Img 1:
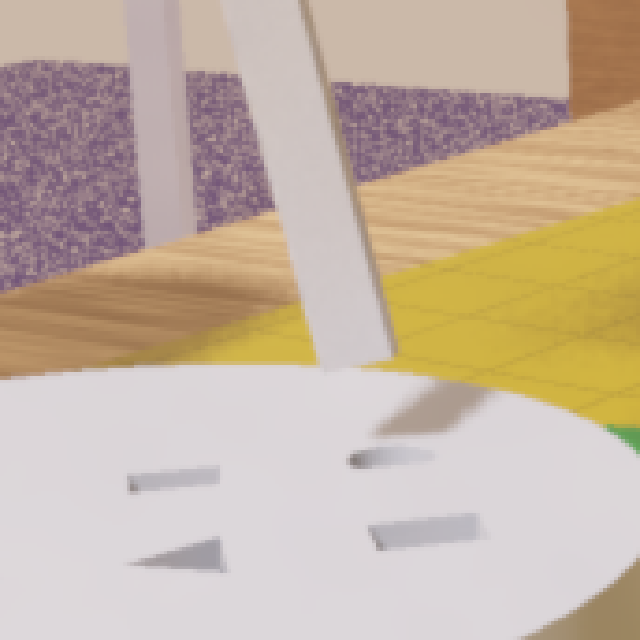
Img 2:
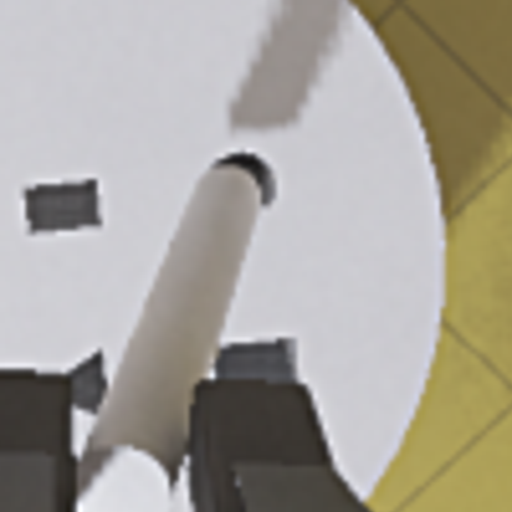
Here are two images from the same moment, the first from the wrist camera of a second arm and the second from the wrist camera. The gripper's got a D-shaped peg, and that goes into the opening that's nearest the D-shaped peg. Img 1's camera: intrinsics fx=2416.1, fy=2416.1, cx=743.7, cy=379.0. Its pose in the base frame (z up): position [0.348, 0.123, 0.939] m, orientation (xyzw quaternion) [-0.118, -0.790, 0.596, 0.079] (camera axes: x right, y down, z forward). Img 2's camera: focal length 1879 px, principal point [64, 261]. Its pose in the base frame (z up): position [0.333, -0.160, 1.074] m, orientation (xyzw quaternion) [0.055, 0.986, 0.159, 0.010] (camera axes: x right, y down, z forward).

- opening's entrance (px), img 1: [391, 457]
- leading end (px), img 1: [360, 358]
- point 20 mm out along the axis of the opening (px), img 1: [379, 254]
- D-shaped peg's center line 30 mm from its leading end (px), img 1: [278, 54]
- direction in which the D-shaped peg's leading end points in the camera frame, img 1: [0.20, 0.92, 0.33]
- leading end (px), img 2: [226, 199]
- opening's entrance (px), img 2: [240, 187]
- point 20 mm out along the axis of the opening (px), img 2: [256, 241]
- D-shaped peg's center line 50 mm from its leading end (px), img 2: [160, 380]
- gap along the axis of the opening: 9.6 mm
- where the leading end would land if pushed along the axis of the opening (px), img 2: [219, 175]
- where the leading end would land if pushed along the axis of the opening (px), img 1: [366, 454]

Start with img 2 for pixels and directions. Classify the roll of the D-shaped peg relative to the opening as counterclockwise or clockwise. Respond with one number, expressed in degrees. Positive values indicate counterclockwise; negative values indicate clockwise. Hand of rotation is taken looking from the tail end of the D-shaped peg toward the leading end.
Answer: -9

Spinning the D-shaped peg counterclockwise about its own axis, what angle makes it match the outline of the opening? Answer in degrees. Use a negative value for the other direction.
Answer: 9

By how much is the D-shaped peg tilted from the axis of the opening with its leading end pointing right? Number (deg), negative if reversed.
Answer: 11
